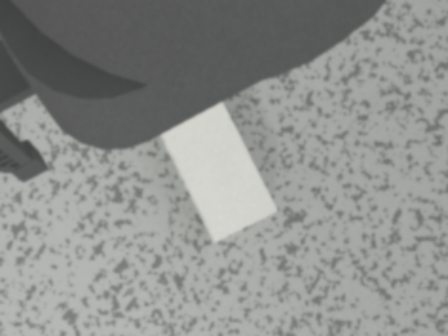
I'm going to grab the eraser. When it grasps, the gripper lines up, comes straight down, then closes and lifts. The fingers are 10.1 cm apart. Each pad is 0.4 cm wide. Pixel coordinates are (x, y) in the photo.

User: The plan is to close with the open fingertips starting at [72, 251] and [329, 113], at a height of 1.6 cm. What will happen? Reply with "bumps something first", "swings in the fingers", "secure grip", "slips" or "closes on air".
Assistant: closes on air
